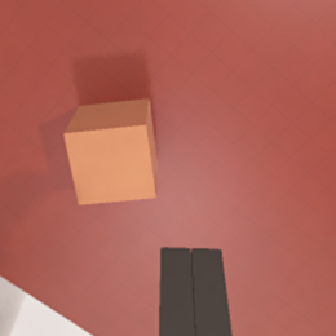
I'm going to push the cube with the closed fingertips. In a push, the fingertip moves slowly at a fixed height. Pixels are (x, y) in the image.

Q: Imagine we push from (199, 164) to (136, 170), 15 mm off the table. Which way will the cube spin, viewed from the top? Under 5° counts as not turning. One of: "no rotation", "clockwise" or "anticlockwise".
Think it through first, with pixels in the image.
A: In the image, it goes mostly left.
The center of mass is at (115, 149). Projected to the push's height, it's at (117, 143).
The push's line passes below the center of mass.
Pushing left, below the center of mass, turns it clockwise.
Answer: clockwise
